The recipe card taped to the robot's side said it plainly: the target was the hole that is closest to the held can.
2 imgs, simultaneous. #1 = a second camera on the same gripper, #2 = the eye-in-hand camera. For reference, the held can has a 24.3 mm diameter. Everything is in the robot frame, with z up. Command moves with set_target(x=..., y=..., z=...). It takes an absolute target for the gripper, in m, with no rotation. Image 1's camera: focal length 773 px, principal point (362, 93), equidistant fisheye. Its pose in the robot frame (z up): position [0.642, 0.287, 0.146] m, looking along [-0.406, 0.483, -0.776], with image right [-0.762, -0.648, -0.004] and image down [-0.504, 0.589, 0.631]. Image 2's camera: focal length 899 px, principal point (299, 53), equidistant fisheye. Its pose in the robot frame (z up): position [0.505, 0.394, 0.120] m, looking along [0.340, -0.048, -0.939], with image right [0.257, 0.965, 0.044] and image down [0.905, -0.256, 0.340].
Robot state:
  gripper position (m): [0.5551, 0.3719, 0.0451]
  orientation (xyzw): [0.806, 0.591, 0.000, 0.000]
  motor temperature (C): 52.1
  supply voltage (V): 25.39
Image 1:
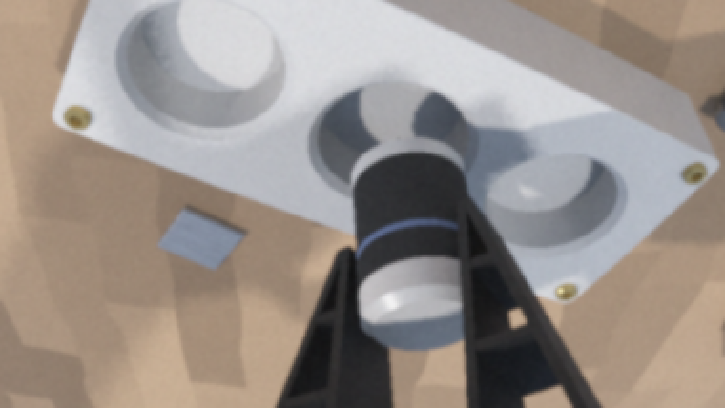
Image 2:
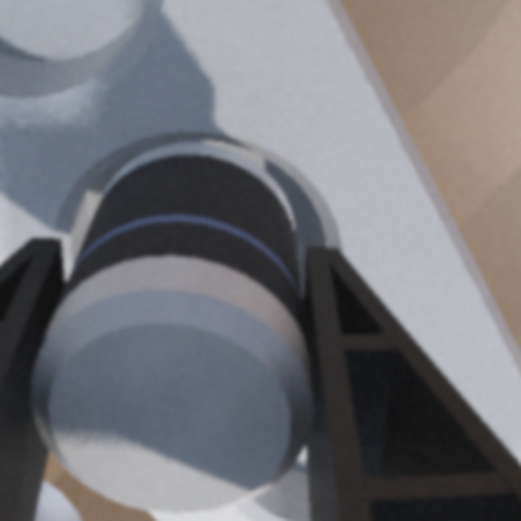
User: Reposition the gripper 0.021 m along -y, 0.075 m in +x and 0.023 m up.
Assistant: set_target(x=0.6301, y=0.3509, z=0.0681)
